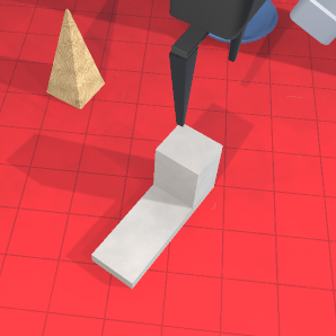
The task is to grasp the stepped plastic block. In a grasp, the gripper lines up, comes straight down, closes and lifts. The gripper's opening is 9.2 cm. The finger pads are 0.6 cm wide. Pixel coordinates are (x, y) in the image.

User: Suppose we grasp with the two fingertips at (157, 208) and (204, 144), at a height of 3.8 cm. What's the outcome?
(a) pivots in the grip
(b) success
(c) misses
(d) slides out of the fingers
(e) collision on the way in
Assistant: b
